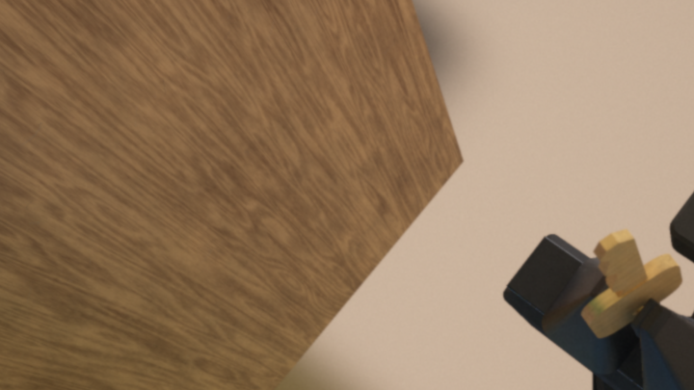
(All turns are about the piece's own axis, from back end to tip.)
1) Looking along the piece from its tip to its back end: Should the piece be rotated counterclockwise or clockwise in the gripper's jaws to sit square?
counterclockwise

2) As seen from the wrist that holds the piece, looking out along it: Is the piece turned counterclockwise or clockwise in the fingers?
counterclockwise

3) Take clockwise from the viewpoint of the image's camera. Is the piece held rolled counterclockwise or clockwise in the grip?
clockwise

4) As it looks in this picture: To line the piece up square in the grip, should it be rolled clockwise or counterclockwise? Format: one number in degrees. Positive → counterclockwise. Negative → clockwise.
19
